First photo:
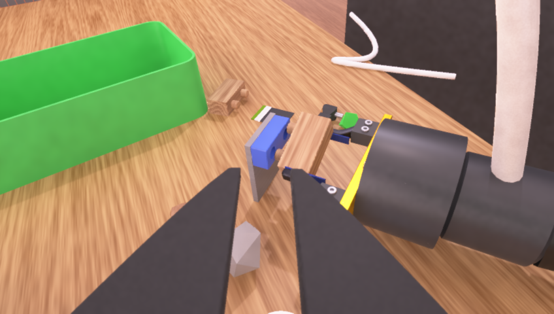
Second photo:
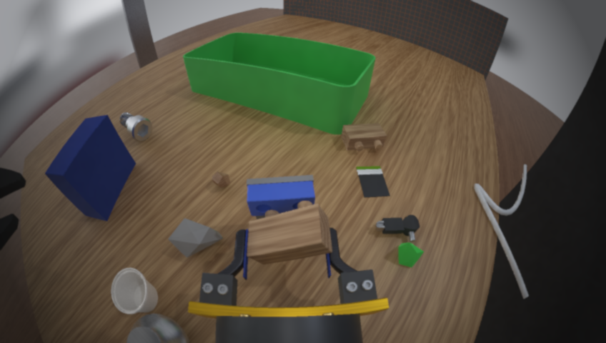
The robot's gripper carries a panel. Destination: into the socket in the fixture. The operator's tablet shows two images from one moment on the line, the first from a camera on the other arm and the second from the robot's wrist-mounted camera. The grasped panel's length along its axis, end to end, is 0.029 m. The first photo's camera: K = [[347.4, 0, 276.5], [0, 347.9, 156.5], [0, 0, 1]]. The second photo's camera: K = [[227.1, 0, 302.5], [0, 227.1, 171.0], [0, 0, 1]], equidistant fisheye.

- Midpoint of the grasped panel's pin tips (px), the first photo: (282, 140)
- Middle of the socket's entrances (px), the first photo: (279, 143)
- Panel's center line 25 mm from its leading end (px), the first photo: (315, 150)
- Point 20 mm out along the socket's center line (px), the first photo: (306, 149)
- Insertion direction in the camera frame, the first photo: [-0.91, -0.24, 0.35]
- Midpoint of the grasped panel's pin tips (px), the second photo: (288, 208)
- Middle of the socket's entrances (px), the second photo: (281, 207)
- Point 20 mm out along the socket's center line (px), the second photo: (283, 238)
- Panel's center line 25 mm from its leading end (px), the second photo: (288, 248)
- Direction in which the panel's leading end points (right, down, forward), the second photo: [-0.05, -0.76, 0.65]
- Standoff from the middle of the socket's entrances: 1 mm
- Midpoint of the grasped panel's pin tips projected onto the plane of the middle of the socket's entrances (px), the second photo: (287, 207)
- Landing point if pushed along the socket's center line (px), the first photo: (281, 140)
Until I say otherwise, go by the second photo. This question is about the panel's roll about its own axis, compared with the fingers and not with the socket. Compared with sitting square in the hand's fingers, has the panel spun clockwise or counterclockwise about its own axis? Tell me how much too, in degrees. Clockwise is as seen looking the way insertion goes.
Counterclockwise, 25 degrees
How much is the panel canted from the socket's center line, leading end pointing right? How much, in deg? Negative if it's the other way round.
3
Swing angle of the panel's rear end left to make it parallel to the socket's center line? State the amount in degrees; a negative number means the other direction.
-3
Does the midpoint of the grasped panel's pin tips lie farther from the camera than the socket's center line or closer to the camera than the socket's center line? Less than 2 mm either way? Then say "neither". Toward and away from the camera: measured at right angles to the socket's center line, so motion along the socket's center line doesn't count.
neither
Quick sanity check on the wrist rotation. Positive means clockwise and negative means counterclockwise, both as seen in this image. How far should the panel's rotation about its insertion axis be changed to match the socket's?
25°
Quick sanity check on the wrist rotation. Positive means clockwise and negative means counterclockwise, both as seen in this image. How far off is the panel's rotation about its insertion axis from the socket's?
-25°
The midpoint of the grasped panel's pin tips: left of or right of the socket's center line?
Right
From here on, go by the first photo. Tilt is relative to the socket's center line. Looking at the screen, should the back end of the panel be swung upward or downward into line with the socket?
upward
